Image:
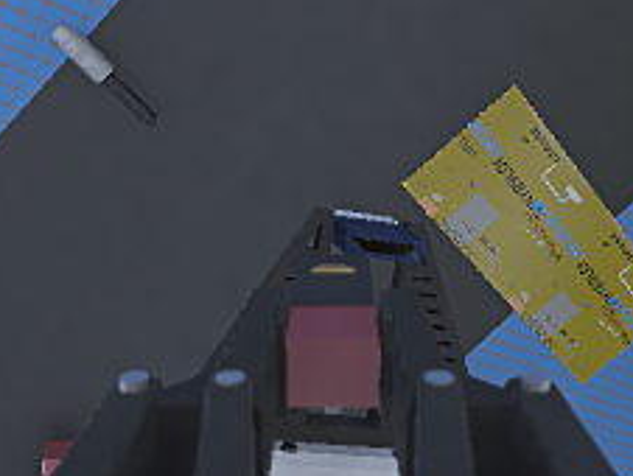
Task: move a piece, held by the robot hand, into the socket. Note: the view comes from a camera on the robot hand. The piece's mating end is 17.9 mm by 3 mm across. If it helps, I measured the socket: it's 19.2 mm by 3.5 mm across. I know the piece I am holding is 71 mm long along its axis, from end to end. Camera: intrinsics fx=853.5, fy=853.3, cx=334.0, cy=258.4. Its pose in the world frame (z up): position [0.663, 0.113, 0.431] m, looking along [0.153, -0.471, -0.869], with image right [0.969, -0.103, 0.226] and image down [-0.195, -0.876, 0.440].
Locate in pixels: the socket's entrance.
(385, 248)

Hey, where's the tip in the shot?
(333, 259)

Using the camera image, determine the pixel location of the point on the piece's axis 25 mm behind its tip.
(333, 291)

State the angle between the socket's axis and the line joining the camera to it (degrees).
22°

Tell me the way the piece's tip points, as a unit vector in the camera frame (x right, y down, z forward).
[0.00, -0.31, 0.95]

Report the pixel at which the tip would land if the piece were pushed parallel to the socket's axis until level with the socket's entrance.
(331, 257)

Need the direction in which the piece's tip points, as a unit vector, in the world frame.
[0.21, -0.17, -0.96]

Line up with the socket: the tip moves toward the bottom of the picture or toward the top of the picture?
up

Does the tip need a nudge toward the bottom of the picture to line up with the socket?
no

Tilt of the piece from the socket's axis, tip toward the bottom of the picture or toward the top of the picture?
up

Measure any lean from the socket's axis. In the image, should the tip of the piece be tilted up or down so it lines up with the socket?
down

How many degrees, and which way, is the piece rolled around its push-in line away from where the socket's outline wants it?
11° counterclockwise.

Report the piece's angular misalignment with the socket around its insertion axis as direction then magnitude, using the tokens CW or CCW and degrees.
CCW 11

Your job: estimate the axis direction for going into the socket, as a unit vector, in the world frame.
[-0.04, -0.19, -0.98]

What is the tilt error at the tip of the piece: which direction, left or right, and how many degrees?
Right, 14°

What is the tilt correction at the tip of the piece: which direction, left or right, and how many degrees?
Left, 14°

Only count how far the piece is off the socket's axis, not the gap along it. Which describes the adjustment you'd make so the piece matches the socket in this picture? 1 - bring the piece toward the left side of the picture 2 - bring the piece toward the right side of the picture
2

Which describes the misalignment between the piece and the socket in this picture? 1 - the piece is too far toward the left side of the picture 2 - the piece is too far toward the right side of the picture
1

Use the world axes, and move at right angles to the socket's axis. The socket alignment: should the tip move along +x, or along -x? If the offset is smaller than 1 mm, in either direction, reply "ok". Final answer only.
+x
